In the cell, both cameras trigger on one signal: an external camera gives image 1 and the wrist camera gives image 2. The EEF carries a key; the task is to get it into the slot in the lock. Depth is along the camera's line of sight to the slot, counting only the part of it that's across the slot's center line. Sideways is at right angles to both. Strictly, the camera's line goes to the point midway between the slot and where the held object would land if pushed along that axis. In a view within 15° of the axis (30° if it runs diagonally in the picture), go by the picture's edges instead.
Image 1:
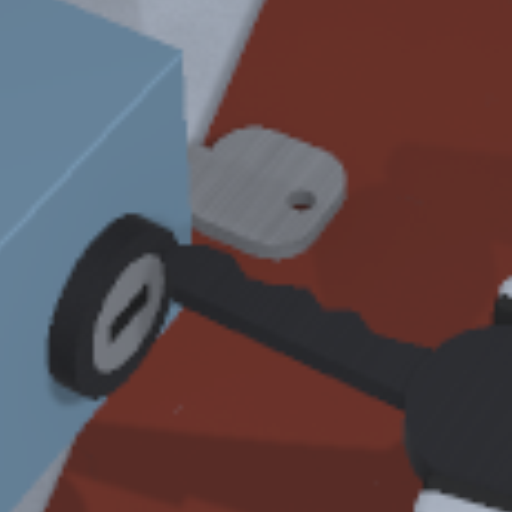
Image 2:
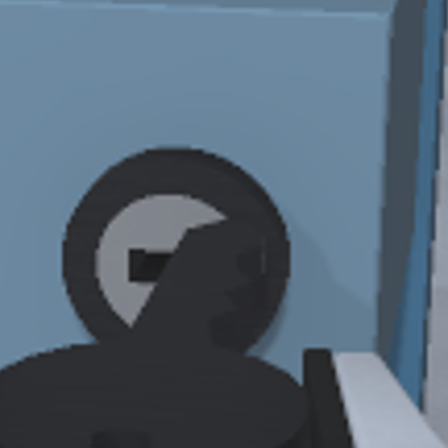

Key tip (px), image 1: (167, 260)
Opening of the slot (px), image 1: (128, 313)
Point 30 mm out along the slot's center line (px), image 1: (383, 436)
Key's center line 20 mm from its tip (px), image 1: (335, 339)
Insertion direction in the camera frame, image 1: [-0.83, -0.33, 0.45]
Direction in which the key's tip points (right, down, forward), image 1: [-0.83, -0.33, 0.45]
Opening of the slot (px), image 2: (172, 268)
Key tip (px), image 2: (234, 235)
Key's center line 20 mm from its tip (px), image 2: (193, 319)
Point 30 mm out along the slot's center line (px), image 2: (96, 405)
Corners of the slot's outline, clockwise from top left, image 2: (129, 248), (215, 254), (215, 288), (129, 282)
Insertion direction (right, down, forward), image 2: [0.19, -0.37, 0.91]
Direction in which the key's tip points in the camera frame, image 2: [0.19, -0.37, 0.91]
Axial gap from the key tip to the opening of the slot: 1.4 mm
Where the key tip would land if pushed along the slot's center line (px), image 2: (236, 230)
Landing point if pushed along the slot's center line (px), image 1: (156, 255)

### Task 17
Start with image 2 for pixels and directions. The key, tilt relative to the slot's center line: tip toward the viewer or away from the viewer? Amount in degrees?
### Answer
0°

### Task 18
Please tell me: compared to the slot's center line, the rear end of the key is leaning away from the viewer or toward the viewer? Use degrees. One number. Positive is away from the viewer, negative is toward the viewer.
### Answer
0

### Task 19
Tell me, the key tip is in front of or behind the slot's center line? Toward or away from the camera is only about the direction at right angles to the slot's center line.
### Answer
In front

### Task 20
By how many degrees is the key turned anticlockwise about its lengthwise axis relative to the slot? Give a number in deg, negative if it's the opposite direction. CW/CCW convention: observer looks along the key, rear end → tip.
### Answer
0
